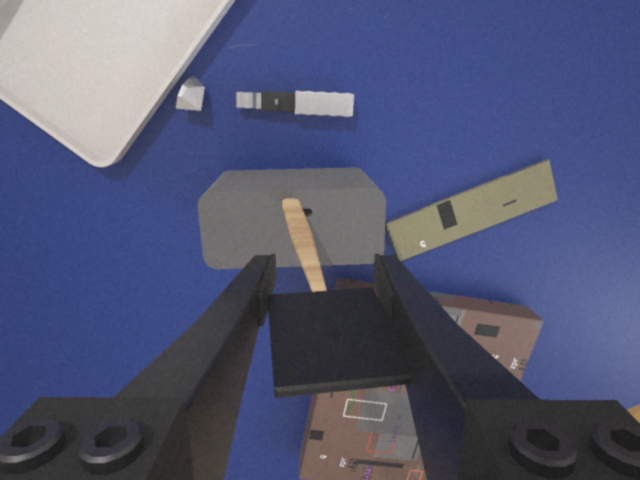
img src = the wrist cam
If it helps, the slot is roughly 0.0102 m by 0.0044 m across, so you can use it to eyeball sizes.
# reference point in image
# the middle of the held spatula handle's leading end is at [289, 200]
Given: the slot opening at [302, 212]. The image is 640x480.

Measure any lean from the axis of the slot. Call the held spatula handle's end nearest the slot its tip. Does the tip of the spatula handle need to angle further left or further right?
Further right

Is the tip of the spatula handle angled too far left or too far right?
Too far left

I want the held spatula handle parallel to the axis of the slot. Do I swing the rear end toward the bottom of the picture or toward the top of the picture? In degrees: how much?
Up, 1°

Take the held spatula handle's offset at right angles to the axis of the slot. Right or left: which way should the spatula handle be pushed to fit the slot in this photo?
It should be pushed to the right.

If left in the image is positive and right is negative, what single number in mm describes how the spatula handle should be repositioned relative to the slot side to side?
-6.5 mm

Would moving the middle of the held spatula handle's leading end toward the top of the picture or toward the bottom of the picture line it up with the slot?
Down
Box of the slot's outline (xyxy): [293, 208, 312, 216]
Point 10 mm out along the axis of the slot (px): [303, 217]
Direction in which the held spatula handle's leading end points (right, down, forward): [-0.14, -0.34, 0.93]
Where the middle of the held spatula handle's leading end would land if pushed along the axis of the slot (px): [289, 200]
